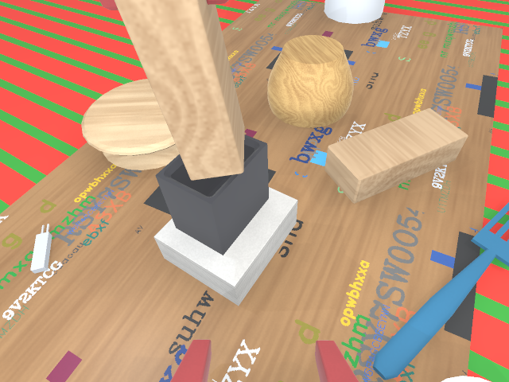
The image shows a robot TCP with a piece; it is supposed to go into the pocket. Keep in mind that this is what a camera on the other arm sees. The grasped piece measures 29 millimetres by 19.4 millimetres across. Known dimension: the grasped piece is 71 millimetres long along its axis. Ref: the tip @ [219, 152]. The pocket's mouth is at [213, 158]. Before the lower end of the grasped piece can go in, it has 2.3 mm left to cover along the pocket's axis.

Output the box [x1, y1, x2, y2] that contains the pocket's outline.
[167, 129, 256, 194]
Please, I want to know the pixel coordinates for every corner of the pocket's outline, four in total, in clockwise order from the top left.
[167, 173], [216, 129], [256, 145], [209, 194]
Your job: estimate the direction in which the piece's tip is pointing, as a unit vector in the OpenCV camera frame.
[0.18, 0.70, 0.69]
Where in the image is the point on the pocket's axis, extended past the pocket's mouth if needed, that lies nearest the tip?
[212, 154]
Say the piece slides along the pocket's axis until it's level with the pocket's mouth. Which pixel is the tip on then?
[220, 157]
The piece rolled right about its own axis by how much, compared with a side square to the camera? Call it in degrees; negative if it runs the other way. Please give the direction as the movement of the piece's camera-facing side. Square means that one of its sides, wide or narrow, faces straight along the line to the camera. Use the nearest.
-14
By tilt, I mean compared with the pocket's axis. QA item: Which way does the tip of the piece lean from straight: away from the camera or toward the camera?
The tip leans 5° toward the camera.
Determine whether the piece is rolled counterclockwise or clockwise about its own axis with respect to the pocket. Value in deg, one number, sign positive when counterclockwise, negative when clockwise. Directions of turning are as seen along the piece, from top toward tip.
34
